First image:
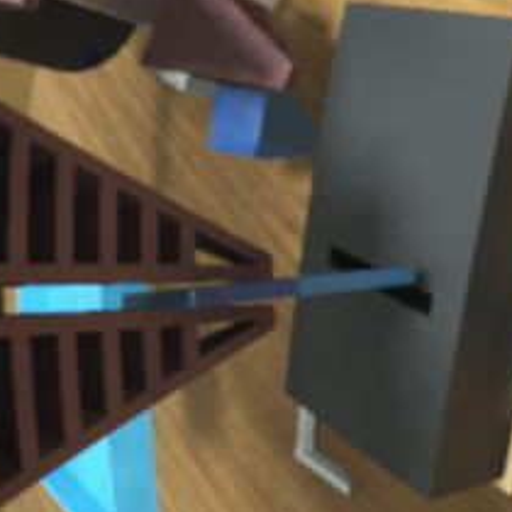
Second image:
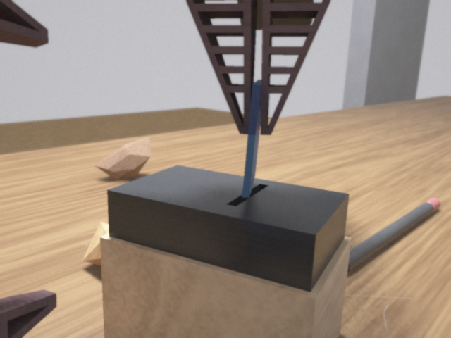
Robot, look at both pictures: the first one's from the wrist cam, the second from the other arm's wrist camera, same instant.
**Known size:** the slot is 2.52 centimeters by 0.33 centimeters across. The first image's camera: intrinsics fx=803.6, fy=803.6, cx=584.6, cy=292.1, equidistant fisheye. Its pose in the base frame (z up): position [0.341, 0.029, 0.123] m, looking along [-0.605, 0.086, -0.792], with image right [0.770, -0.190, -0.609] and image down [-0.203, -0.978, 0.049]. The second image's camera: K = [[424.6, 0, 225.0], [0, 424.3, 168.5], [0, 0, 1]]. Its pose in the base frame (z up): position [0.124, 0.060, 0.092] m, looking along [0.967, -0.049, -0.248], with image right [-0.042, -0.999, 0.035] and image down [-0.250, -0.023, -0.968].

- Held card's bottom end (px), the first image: [361, 278]
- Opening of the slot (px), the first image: [376, 278]
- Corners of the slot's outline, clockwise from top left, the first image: [330, 243], [433, 294], [429, 318], [327, 264]
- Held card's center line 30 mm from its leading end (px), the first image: [167, 299]
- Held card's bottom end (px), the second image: [249, 186]
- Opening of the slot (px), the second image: [249, 194]
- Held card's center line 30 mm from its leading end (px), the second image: [258, 88]
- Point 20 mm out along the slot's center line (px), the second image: [252, 130]
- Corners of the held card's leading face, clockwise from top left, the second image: [248, 175], [255, 176], [249, 198], [241, 197]
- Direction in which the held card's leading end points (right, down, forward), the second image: [-0.08, 0.96, 0.26]
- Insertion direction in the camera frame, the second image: [-0.03, 0.97, 0.25]
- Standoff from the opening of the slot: 0.003 m
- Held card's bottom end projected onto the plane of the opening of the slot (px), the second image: [248, 194]
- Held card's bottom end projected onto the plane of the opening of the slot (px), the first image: [376, 277]
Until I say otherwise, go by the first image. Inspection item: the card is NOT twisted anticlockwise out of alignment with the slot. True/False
False
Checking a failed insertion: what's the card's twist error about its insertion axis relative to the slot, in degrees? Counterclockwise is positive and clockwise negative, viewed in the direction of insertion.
19°
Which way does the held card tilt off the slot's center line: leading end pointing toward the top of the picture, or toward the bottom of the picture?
Up
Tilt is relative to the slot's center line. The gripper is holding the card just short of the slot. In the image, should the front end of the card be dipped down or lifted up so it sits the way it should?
down
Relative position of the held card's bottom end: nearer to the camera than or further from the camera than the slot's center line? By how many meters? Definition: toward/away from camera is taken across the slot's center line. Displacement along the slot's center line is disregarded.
0.000 m
